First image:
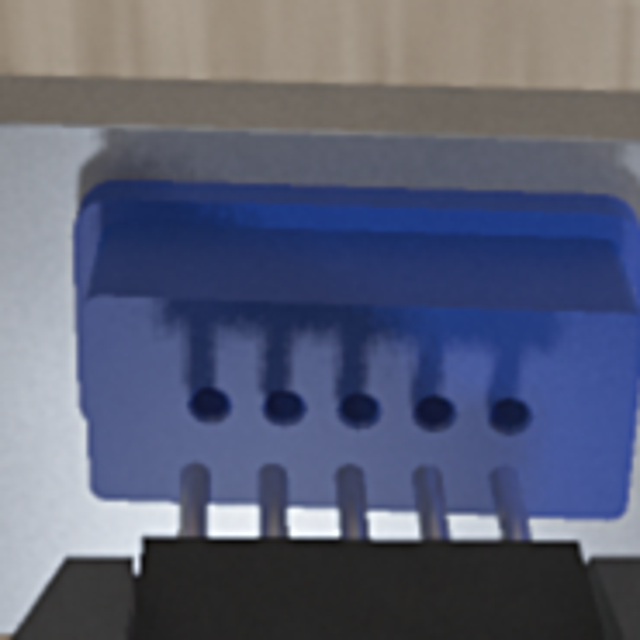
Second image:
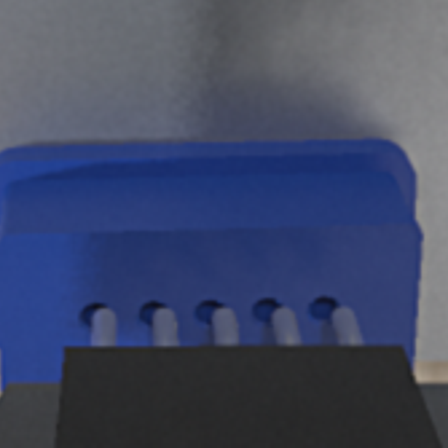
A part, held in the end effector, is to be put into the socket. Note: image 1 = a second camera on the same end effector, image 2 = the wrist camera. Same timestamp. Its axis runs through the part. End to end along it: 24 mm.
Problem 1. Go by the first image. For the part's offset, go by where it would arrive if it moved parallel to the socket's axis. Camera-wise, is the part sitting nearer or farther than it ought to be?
farther
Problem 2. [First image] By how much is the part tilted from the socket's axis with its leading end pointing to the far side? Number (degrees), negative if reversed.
-3
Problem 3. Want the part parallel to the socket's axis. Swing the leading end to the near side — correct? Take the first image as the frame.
no
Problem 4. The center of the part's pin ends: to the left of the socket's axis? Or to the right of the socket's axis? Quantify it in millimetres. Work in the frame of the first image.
1 mm left
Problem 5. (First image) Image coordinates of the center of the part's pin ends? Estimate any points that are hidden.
(349, 475)
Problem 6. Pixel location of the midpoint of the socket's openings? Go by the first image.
(359, 410)
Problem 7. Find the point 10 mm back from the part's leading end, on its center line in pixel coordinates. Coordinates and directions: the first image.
(361, 609)
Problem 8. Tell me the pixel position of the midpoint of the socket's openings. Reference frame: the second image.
(210, 314)
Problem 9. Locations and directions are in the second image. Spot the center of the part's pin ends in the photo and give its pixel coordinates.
(223, 318)
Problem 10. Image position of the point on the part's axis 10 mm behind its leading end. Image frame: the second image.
(235, 401)
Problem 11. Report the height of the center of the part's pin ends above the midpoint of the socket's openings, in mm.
3
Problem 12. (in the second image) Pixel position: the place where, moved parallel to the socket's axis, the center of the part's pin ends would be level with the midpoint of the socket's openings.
(218, 292)
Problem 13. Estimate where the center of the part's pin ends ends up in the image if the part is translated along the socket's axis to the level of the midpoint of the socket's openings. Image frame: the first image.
(347, 437)
